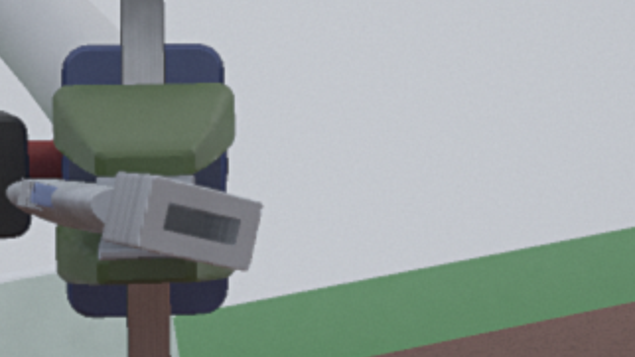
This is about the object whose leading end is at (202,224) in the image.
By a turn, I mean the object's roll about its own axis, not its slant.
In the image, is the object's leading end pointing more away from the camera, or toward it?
Toward
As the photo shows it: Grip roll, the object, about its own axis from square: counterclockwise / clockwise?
Clockwise
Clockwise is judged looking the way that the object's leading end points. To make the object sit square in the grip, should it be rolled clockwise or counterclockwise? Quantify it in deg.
16° clockwise
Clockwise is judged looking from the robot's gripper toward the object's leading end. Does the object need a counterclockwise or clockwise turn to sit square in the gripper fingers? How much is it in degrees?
16° clockwise
